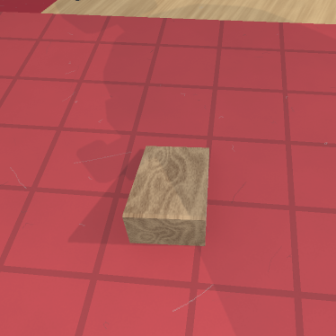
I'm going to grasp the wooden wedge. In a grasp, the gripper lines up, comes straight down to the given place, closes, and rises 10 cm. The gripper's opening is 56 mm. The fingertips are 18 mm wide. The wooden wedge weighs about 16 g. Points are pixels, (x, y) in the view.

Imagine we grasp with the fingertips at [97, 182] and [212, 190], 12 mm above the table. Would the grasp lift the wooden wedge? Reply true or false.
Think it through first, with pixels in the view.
Way in: clear.
The fingers overlap it by 6 mm from their tips.
Width at the pads: 34 mm
Once gripped, the pads press on it head-on.
Weight: about 16 g
Center of mass: [170, 196], 1 mm horizontally from the middle of where it's gripped
The pads can hold that.
Answer: true
